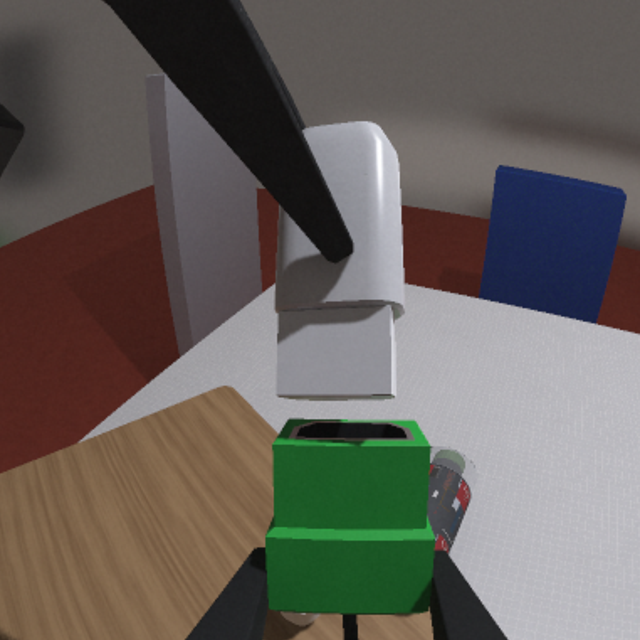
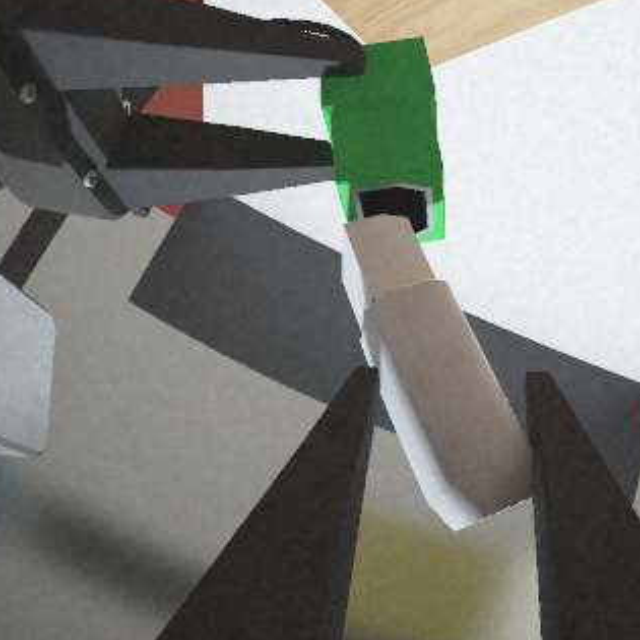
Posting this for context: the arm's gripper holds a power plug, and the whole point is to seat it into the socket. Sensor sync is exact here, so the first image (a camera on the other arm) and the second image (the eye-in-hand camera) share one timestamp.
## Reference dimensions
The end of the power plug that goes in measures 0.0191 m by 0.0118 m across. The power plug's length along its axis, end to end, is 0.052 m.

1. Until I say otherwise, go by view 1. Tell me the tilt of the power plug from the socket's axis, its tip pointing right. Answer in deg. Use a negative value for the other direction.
0.5

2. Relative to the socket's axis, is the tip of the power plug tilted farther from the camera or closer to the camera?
Closer

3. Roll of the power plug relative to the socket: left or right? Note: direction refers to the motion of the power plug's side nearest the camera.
Left

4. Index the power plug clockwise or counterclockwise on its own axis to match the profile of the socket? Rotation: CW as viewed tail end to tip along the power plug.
Counterclockwise

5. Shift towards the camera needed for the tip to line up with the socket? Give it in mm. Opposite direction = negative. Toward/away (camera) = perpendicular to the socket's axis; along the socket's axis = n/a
-4.9

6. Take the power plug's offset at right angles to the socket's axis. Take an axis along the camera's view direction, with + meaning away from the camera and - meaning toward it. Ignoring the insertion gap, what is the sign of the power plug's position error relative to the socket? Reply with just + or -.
-
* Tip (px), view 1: (339, 398)
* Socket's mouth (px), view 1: (351, 430)
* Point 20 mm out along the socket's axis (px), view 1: (353, 321)
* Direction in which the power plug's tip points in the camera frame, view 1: [0.00, 0.98, -0.21]
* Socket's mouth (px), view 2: (395, 215)
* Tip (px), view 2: (372, 244)
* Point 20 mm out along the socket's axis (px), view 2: (411, 311)
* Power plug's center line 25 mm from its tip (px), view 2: (425, 367)
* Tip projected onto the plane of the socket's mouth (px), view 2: (369, 213)
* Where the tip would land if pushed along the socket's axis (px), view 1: (339, 436)
